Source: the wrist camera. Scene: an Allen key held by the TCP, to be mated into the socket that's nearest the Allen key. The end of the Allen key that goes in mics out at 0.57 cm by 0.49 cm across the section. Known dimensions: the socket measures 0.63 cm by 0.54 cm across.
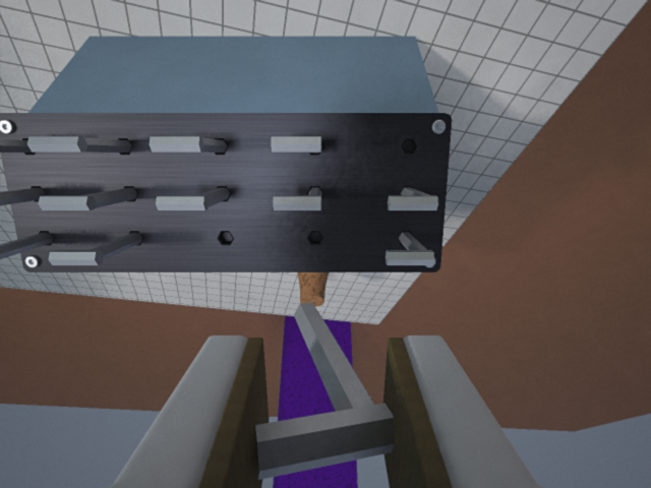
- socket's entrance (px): (315, 238)
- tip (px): (306, 312)
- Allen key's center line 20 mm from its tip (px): (329, 357)
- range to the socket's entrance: 16.5 cm
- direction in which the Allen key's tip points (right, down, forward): [-0.25, -0.20, 0.95]
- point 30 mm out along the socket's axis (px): (313, 256)
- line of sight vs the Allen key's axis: 25°
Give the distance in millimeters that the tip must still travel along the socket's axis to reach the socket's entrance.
Unclear when looking along the axis: probably 72 to 90 mm. A side view would settle it.
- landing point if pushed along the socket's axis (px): (315, 234)
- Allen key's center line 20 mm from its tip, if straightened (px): (300, 361)
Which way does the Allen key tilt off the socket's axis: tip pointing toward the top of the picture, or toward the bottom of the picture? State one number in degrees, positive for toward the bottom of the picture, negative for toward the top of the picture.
1
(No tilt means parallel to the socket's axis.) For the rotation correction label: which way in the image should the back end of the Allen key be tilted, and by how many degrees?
Left, 14°
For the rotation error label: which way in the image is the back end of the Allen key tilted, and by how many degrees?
Right, 14°
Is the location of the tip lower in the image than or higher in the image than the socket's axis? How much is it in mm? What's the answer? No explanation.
1.8 mm higher
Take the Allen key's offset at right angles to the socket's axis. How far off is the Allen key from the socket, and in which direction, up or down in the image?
1.8 mm up
